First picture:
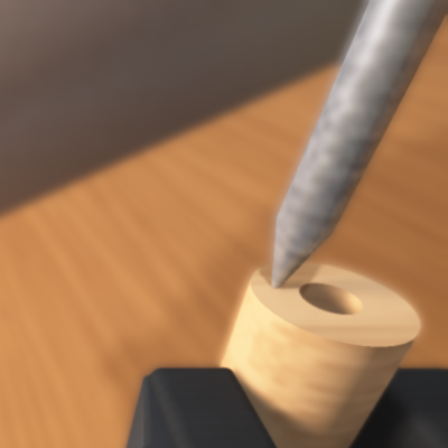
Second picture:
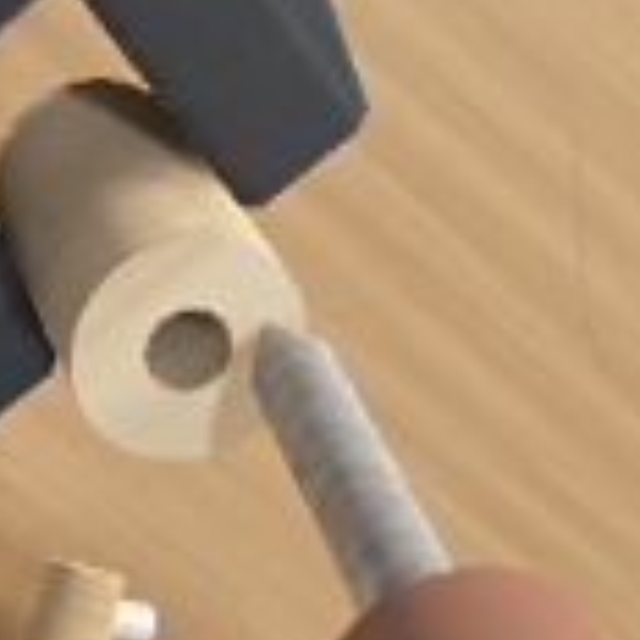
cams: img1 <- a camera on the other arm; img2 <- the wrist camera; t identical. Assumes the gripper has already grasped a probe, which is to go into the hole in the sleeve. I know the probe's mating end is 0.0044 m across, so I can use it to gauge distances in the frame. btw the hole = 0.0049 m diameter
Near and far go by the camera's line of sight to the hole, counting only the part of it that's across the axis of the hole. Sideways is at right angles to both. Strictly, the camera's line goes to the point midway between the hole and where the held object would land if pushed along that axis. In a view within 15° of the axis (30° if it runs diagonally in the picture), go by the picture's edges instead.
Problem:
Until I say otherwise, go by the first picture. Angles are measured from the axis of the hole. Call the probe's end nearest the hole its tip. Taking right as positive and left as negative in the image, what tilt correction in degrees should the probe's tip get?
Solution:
3°
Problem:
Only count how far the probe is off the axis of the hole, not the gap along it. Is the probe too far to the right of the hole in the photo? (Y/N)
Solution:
N
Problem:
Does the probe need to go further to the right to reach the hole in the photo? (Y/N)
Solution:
Y
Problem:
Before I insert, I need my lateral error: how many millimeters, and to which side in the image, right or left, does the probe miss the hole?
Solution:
4.2 mm, left
